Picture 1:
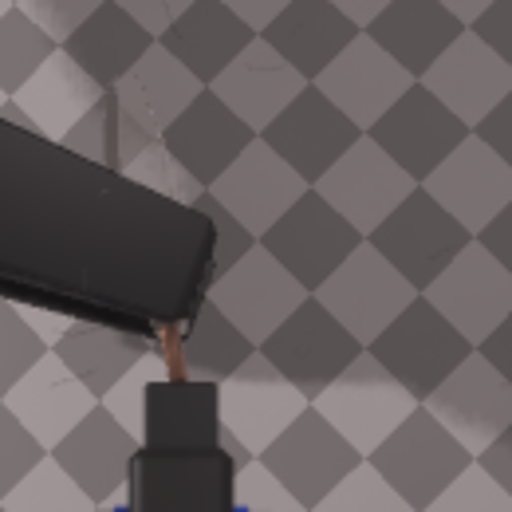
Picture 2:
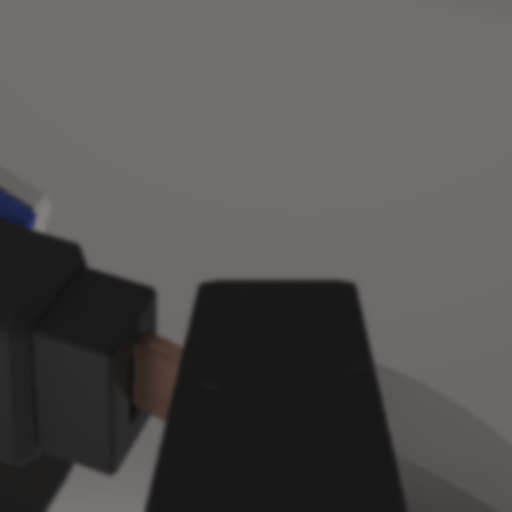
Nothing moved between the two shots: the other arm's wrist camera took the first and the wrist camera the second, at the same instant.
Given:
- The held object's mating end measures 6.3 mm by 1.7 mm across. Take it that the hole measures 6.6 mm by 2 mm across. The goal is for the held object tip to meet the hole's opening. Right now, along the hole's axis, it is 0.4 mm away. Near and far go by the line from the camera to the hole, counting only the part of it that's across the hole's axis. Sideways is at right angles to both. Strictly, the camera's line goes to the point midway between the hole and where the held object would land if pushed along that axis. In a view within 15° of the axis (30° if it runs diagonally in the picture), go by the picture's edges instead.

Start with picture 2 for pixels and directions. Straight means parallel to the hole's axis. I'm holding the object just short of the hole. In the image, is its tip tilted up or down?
Up
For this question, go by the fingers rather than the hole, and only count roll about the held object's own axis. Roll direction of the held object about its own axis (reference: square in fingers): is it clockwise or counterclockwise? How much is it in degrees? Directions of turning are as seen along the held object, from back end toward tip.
4° clockwise
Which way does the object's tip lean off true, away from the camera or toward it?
Away
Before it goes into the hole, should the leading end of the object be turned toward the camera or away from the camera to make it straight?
toward
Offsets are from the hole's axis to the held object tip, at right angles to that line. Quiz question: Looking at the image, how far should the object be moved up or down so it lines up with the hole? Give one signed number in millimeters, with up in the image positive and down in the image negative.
-1 mm
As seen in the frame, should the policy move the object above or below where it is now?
Below
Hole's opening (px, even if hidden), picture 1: (181, 386)
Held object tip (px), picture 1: (179, 383)
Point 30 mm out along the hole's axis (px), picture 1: (181, 116)
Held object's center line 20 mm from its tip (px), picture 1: (148, 208)
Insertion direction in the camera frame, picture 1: [0.00, 0.99, -0.10]
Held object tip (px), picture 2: (139, 367)
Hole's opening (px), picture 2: (137, 382)
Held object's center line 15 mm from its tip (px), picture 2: (308, 449)
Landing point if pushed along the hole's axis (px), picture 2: (135, 366)
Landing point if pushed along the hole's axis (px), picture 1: (179, 386)
